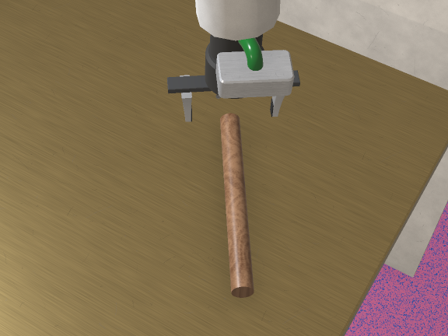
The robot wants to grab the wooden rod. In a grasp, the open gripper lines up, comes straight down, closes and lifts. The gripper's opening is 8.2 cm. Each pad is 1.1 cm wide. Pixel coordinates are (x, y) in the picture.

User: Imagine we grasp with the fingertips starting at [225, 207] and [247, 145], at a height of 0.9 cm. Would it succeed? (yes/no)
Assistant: no
